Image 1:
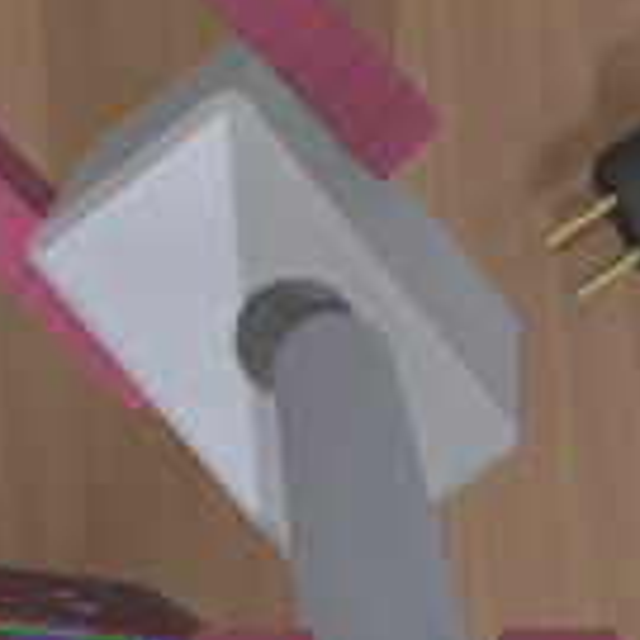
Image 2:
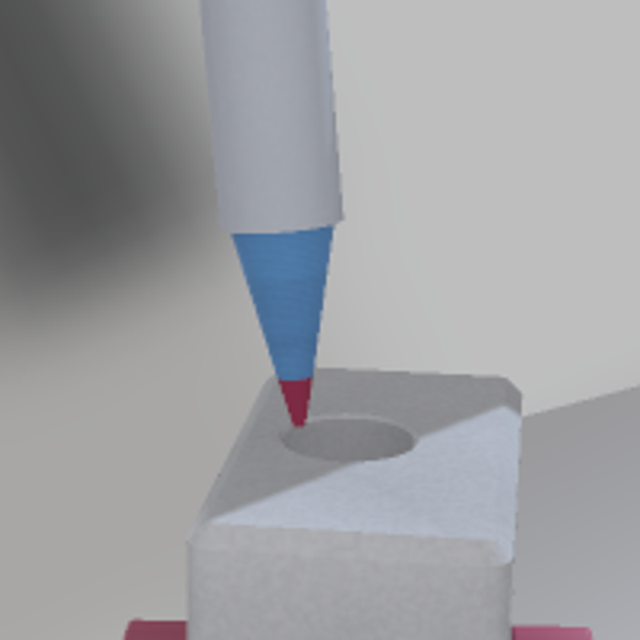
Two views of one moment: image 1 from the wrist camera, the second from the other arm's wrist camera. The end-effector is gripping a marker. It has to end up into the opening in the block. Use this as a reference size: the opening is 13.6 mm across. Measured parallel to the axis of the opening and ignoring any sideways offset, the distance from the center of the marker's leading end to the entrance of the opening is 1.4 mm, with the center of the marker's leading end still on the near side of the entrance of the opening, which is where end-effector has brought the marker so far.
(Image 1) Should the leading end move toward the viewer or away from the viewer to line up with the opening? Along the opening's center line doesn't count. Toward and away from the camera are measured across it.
Away
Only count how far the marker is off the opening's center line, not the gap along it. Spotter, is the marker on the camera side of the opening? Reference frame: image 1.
Yes
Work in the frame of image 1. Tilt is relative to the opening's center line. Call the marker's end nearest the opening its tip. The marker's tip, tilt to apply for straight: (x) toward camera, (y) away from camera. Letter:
x
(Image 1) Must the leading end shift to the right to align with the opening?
No
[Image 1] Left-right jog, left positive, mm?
1.9 mm
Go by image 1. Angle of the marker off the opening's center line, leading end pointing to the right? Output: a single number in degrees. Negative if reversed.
-7
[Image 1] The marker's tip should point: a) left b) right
b
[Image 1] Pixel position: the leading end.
[323, 309]
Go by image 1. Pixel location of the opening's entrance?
[296, 341]
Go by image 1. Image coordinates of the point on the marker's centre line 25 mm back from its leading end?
[337, 388]
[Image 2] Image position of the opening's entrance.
[348, 436]
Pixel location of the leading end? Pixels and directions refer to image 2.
[299, 425]
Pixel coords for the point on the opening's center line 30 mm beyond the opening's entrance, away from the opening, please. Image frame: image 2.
[354, 146]
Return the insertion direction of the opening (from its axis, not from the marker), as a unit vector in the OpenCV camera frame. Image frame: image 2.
[-0.02, 0.96, 0.29]
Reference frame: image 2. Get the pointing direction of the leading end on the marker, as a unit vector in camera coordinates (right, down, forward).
[0.08, 0.98, 0.20]
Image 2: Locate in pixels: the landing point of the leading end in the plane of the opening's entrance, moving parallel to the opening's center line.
[299, 438]
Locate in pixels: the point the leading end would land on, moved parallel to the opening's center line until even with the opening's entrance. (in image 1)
[324, 305]
